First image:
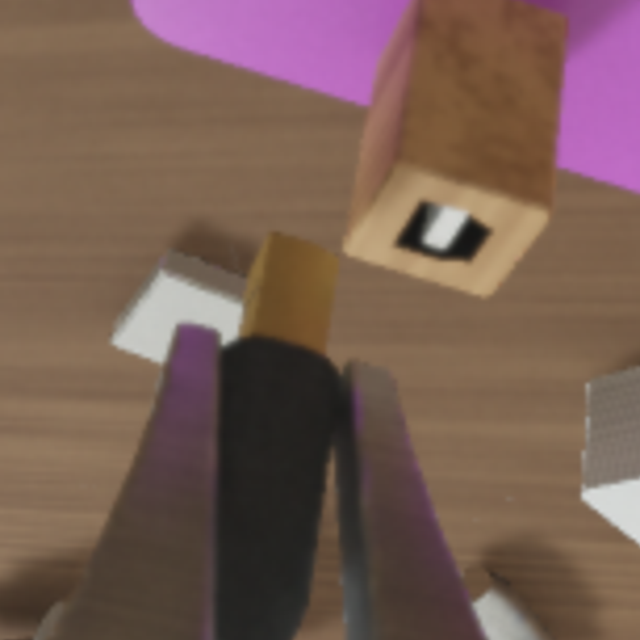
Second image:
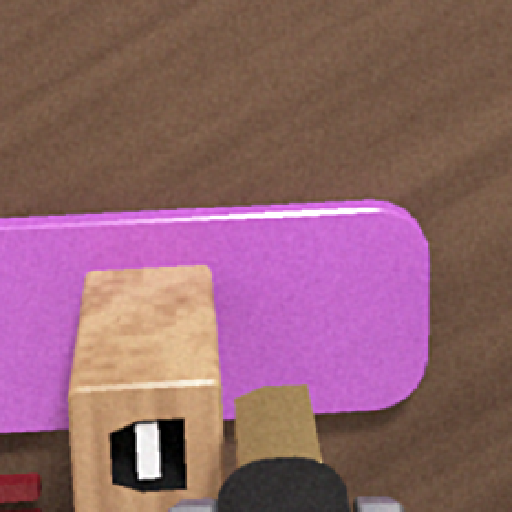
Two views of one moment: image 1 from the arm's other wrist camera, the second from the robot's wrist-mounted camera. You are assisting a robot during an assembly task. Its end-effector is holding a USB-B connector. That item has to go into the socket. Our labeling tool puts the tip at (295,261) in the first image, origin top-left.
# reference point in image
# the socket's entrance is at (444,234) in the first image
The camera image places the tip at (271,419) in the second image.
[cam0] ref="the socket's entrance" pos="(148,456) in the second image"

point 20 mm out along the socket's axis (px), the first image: (420,417)
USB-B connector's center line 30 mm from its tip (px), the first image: (246,546)
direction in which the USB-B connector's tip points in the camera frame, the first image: [0.18, -0.79, 0.59]
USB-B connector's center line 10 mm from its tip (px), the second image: (279,488)
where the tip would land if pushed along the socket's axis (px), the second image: (267,397)
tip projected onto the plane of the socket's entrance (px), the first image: (302,229)

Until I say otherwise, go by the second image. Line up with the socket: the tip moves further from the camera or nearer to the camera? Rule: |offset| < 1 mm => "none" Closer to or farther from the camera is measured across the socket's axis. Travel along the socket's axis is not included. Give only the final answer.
further

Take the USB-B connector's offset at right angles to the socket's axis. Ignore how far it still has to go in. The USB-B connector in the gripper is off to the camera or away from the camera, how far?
To the camera, 6 mm.

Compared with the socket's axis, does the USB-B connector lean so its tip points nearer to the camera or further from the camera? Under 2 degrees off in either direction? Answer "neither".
neither
